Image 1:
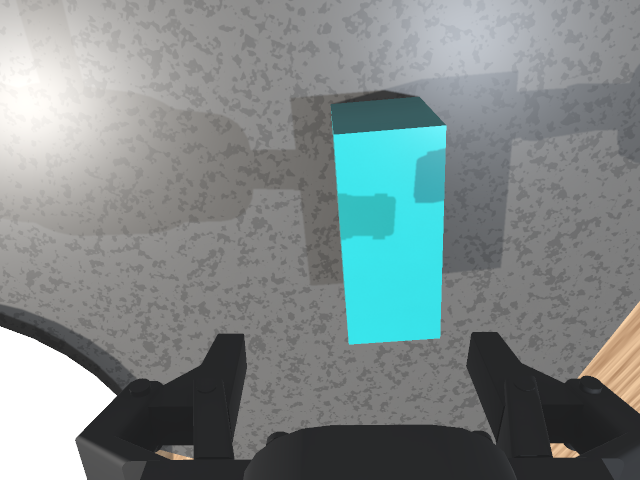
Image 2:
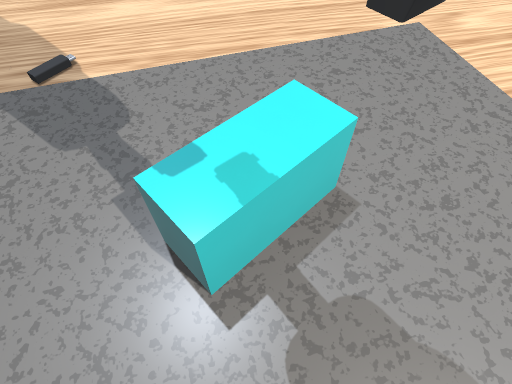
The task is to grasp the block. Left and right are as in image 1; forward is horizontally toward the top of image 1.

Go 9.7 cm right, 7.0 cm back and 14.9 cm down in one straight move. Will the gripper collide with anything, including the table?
Yes.
